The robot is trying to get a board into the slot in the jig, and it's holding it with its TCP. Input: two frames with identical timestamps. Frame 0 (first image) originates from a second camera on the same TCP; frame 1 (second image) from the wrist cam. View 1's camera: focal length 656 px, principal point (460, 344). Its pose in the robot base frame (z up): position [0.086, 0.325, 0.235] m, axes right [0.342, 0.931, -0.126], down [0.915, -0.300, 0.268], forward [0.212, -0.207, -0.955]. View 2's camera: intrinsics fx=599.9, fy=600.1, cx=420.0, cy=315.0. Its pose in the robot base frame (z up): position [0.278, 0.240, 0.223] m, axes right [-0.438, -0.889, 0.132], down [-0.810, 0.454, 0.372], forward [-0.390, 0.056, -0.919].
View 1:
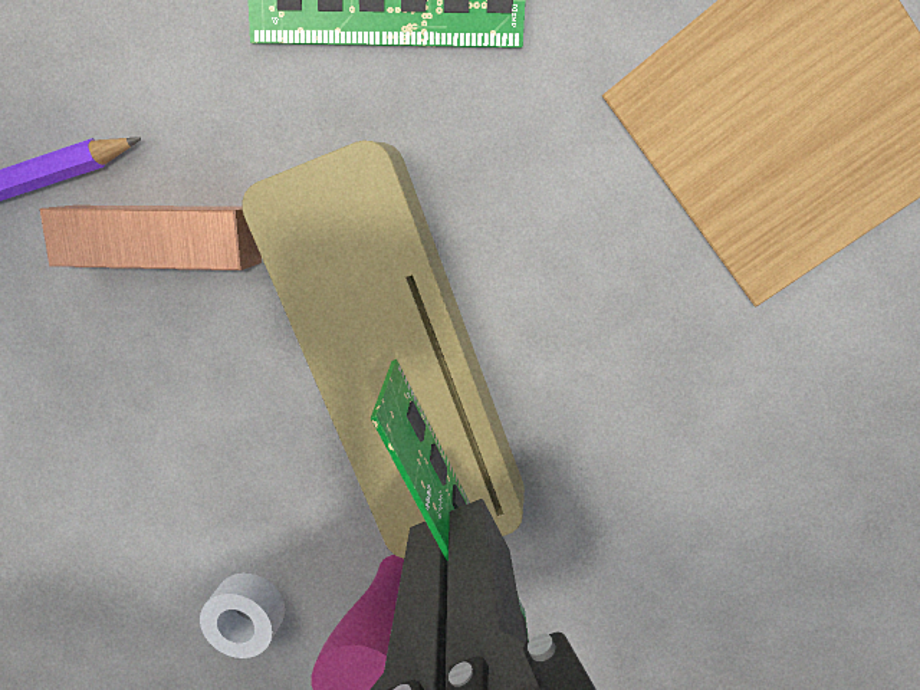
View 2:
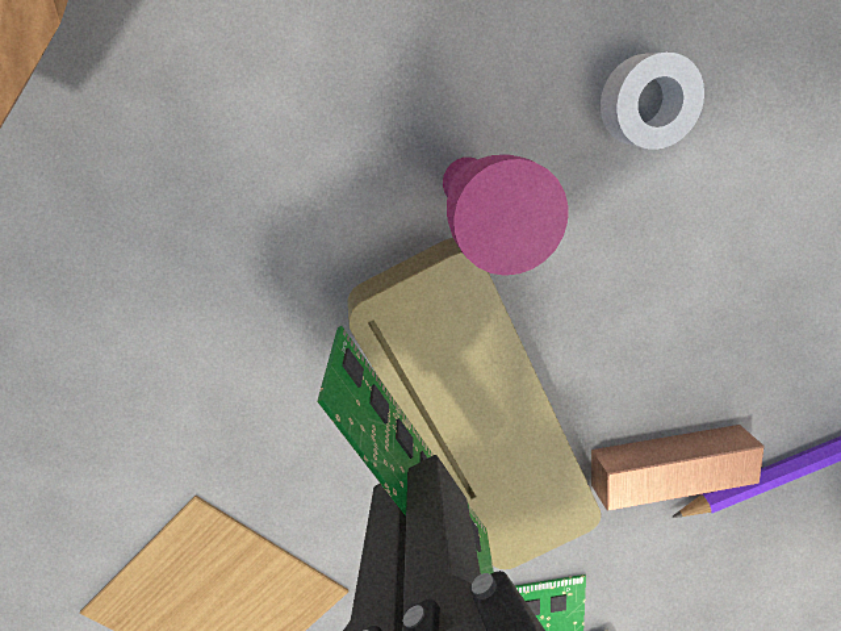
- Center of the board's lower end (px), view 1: (461, 491)
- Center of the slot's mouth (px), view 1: (456, 401)
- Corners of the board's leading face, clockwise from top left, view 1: (395, 367), (400, 365), (521, 603), (517, 605)
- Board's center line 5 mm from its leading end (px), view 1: (461, 500)
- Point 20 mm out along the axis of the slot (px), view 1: (448, 422)
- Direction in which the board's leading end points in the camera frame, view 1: [0.01, -0.27, 0.96]
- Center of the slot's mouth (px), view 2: (426, 416)
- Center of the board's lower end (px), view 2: (417, 436)
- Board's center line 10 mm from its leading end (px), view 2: (418, 454)
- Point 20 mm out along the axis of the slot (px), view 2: (433, 445)
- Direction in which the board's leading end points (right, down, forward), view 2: [-0.02, -0.38, 0.92]
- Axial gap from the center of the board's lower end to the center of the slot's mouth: 36 mm
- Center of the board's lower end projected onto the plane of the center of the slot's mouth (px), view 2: (406, 384)
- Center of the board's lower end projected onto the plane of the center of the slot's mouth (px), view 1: (474, 443)

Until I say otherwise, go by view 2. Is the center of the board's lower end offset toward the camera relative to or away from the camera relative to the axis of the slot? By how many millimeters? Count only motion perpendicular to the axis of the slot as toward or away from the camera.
16 mm toward

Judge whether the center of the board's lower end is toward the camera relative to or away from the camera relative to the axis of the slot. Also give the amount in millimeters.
16 mm toward

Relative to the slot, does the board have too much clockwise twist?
No.

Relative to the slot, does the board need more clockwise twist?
Yes.

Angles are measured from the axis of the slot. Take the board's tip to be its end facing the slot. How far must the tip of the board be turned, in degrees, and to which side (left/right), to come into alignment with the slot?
7 degrees, left
